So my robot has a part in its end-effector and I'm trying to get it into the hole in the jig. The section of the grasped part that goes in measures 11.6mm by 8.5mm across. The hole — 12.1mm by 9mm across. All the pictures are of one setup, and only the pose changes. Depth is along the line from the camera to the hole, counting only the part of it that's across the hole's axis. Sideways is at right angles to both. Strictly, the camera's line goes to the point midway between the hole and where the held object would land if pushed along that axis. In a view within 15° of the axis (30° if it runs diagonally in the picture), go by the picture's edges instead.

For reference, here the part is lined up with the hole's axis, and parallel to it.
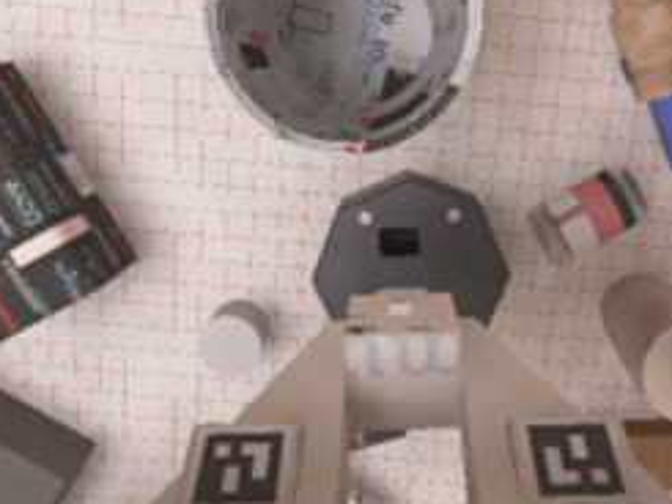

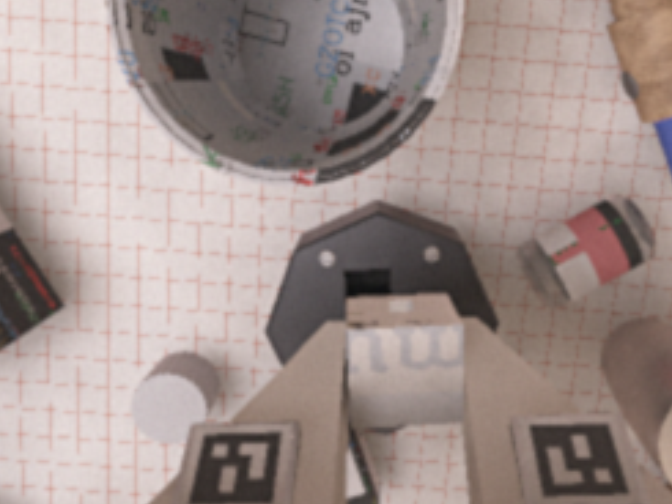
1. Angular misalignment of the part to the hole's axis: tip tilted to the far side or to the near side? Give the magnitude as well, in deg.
Far side, 2.0°
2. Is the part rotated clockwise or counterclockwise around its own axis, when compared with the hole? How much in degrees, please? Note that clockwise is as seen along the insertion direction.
0.0°
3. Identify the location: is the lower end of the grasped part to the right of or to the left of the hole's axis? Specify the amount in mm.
Right, 6 mm
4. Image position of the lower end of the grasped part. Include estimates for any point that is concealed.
[393, 313]
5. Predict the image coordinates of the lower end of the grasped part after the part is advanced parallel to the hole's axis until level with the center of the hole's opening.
[390, 283]

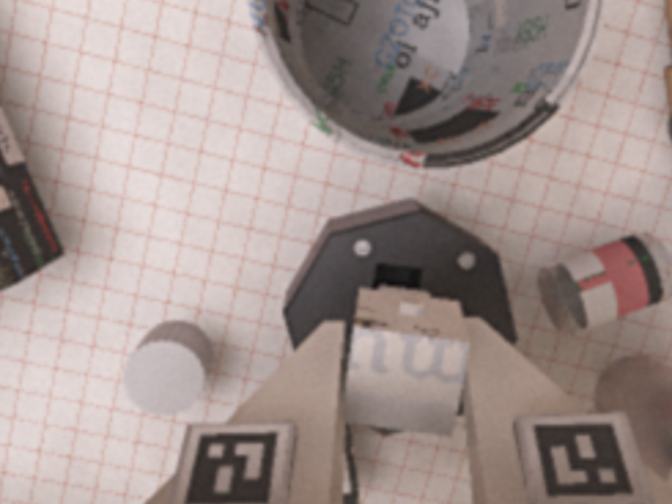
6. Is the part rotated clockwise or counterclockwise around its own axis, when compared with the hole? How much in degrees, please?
Counterclockwise, 0.2°
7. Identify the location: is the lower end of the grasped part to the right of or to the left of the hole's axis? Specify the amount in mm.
Left, 1 mm
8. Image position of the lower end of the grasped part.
[401, 305]
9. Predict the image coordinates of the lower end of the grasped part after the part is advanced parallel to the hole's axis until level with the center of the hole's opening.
[391, 280]

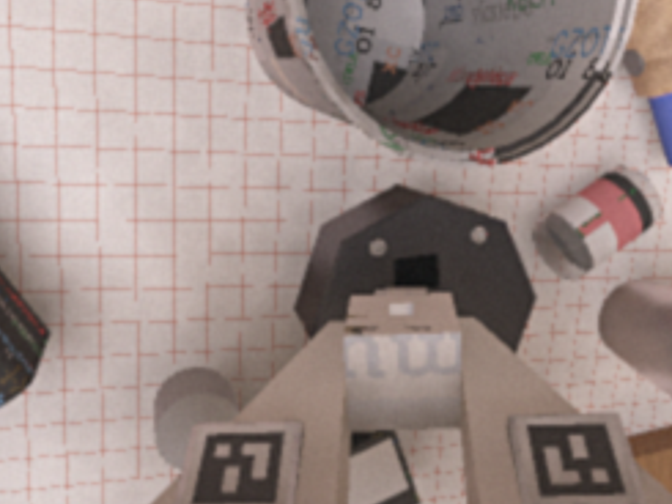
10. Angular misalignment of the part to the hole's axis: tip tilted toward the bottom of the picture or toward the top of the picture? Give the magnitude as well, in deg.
Up, 1.1°
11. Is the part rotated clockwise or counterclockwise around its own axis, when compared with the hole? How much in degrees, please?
Clockwise, 0.6°
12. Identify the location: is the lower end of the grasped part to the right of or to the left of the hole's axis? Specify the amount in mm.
Left, 11 mm
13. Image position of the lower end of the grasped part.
[401, 305]
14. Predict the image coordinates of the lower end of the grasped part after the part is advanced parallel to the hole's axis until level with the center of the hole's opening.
[378, 286]

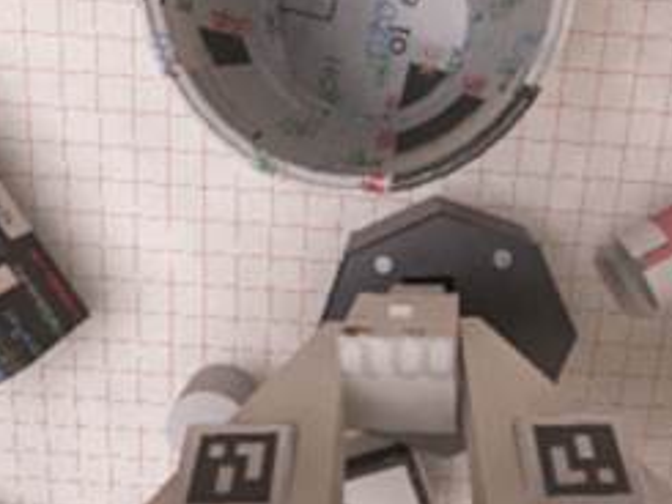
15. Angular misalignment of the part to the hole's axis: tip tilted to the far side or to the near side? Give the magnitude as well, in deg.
Near side, 1.2°
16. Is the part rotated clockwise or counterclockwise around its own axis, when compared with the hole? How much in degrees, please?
Clockwise, 0.6°
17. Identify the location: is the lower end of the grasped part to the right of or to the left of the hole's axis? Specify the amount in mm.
Left, 3 mm
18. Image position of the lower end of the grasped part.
[418, 302]
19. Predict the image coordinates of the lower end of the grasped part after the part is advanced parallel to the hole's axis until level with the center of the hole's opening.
[417, 295]

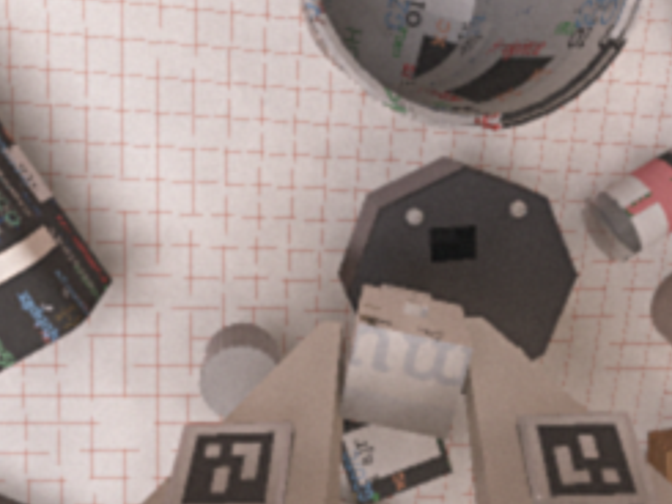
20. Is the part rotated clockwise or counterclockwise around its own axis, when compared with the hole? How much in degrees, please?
Clockwise, 14.8°
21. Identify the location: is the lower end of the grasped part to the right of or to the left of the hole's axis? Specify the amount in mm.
Left, 18 mm
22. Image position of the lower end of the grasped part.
[401, 305]
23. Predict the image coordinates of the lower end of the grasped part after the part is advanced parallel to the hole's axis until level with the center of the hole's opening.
[385, 278]

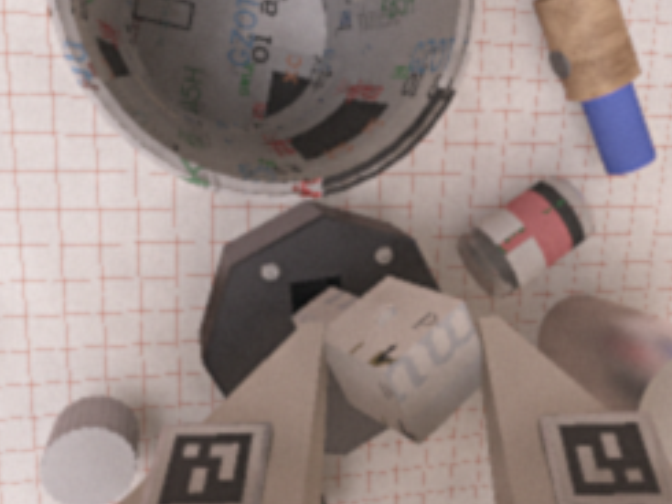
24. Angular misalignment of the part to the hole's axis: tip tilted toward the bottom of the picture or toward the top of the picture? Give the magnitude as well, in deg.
Down, 1.0°
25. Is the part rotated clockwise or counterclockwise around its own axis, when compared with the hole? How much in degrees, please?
Counterclockwise, 22.0°
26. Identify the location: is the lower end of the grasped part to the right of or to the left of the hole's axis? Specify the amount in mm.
Left, 2 mm
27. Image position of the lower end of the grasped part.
[318, 316]
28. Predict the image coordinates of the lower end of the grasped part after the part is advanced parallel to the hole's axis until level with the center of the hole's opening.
[308, 300]

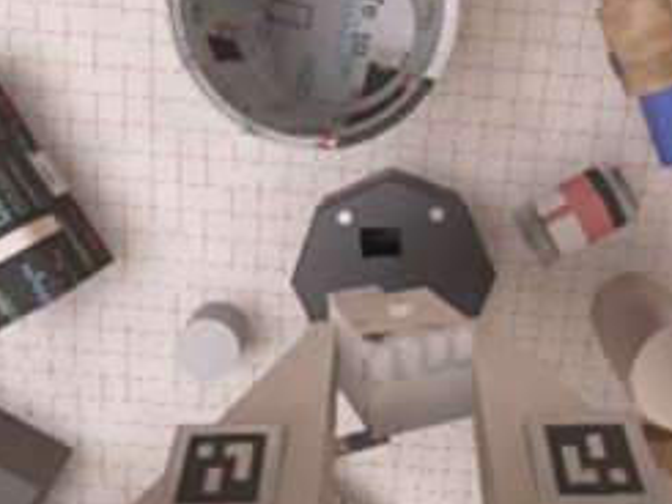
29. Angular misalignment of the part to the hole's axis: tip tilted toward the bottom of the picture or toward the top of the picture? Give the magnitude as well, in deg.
Up, 1.2°
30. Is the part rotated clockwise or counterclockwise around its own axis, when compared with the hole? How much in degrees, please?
Counterclockwise, 0.8°
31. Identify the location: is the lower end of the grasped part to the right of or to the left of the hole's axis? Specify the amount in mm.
Left, 5 mm
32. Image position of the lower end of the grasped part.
[352, 306]
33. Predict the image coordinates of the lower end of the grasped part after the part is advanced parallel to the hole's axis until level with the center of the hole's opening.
[362, 246]
